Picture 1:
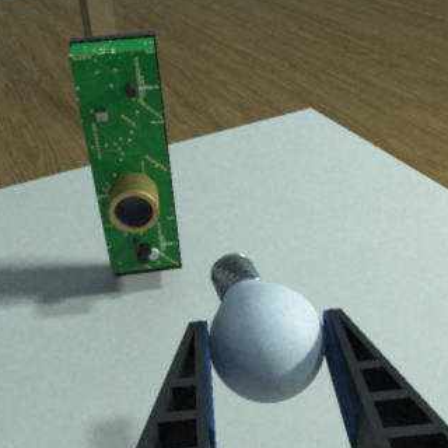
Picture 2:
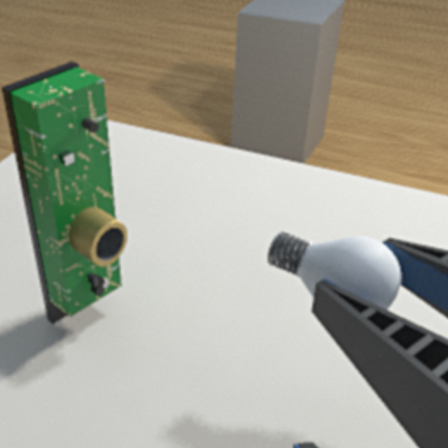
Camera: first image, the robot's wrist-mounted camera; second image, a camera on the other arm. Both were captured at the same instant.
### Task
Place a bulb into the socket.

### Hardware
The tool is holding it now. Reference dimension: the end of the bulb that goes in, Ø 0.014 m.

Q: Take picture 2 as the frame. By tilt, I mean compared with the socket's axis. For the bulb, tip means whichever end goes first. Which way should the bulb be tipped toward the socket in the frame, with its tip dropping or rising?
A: rising
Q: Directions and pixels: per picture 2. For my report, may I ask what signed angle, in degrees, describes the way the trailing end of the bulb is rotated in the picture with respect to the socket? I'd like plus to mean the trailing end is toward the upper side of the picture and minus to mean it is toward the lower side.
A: +6°
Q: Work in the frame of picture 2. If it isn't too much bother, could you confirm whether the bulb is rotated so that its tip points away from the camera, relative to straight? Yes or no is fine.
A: No
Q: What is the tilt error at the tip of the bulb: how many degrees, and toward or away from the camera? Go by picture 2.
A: 6° toward the camera
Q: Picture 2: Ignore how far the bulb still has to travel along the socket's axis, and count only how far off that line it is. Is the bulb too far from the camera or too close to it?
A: Too far from the camera, by 12 mm.
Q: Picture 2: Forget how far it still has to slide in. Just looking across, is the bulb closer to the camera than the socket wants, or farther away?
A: farther away
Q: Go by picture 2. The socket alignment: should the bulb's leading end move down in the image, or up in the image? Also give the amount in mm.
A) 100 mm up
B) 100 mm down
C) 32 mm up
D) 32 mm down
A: D
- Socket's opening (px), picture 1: (133, 212)
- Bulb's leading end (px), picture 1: (231, 270)
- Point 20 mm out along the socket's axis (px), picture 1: (134, 241)
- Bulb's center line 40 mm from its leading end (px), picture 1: (277, 364)
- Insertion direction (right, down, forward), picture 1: [-0.16, -0.53, 0.83]
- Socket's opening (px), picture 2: (110, 244)
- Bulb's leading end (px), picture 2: (275, 247)
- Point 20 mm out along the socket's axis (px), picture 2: (142, 265)
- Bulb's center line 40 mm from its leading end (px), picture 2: (375, 288)
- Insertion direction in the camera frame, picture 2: [-0.68, -0.49, 0.54]
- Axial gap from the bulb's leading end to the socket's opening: 61 mm
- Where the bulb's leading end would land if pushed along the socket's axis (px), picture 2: (163, 187)
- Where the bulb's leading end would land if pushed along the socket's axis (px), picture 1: (208, 174)
